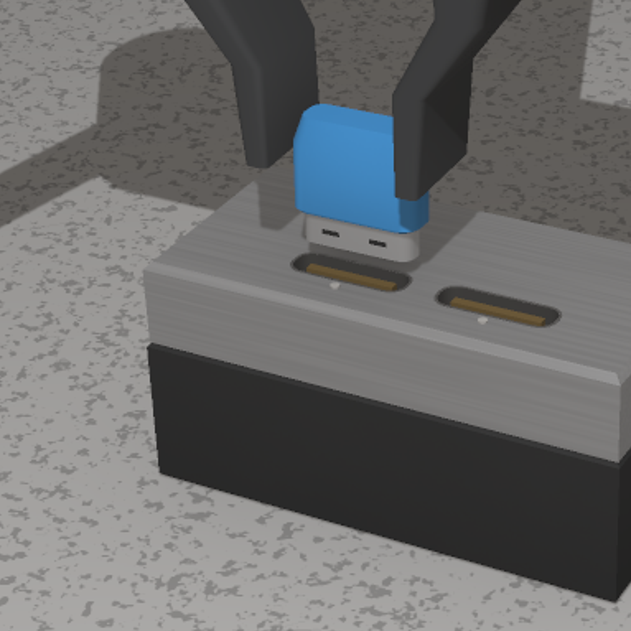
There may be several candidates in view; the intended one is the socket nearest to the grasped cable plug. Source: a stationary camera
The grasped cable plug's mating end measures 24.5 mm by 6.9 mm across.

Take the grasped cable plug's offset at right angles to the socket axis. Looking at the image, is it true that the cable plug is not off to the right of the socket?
No
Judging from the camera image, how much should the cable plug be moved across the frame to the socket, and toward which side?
3 mm toward the left
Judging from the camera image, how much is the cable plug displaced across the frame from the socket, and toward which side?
3 mm toward the right
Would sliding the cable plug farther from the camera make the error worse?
Yes
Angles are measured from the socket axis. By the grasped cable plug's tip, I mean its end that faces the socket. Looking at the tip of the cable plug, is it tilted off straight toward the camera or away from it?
Toward
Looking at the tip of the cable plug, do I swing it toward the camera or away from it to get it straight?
Away
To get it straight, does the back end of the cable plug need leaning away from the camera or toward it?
Toward the camera
